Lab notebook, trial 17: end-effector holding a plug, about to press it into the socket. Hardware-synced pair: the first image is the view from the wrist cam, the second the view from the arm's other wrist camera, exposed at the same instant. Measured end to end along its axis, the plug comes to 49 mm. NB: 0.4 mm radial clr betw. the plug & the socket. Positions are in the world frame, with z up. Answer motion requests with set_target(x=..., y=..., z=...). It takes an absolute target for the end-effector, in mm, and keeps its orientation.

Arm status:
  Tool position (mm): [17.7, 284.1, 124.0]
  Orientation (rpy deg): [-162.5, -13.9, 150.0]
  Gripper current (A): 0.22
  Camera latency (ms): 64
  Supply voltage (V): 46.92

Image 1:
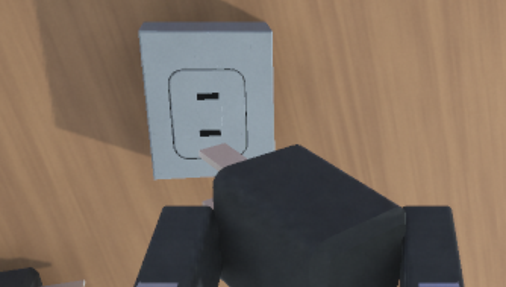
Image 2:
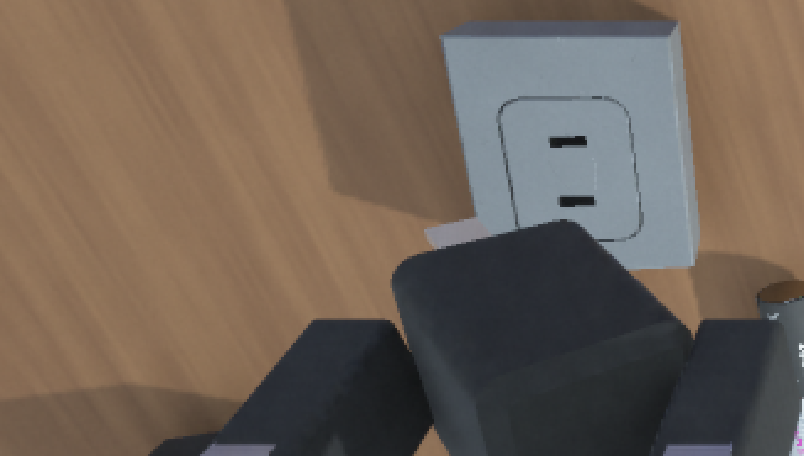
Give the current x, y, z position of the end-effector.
[17.7, 284.1, 124.0]
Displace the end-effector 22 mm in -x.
set_target(x=-4.3, y=284.1, z=124.0)
